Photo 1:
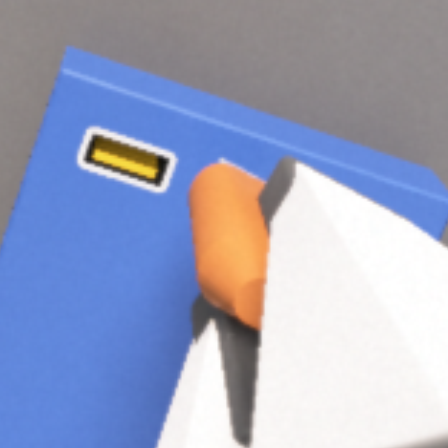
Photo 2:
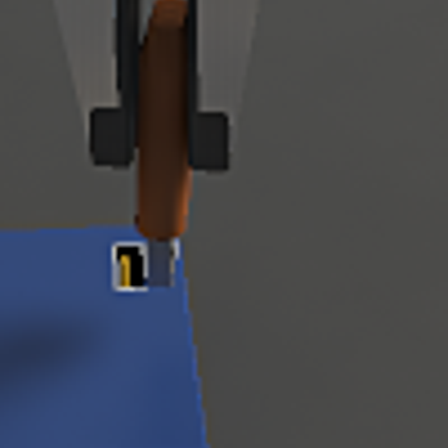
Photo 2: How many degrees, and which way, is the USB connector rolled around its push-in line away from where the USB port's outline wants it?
10° clockwise.
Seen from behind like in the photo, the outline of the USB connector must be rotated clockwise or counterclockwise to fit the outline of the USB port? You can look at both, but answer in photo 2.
counterclockwise
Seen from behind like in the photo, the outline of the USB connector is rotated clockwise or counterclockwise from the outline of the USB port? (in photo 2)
clockwise
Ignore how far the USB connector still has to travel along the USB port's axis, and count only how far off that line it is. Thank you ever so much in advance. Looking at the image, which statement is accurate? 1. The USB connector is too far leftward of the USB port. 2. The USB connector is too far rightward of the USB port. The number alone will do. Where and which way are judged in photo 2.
2
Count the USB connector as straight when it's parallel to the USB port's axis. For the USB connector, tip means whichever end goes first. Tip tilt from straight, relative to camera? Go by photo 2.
2° toward the camera.
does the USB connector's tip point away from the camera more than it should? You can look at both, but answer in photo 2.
no
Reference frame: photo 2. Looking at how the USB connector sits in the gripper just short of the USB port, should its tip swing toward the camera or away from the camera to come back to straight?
Its tip should swing 2° away from the camera.
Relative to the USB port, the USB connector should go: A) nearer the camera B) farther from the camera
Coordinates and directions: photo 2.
B
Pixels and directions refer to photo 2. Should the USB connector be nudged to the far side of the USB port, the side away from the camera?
Yes
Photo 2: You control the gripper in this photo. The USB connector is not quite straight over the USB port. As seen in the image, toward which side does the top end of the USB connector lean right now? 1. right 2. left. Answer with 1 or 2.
1
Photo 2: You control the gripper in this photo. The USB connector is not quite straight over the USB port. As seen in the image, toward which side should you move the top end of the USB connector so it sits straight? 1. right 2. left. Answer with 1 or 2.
2
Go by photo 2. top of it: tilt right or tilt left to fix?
left
